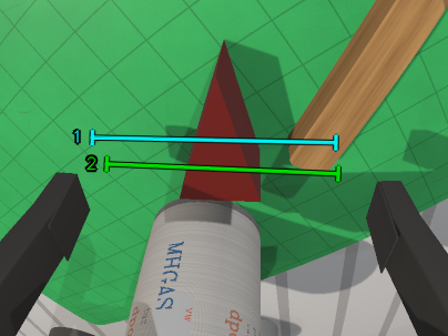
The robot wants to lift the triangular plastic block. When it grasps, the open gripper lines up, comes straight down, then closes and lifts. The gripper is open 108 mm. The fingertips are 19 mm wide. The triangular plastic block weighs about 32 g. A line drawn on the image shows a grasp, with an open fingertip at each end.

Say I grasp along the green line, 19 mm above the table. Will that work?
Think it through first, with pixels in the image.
Open fingertips: (106, 163) and (338, 173)
Way in: clear.
The fingers overlap it by 16 mm from their tips.
Width at the pads: 33 mm
Once gripped, the pads press on it head-on.
Weight: about 32 g
Center of mass: (221, 139), 16 mm horizontally from the middle of where it's gripped
The pads can hold that.
Answer: Yes
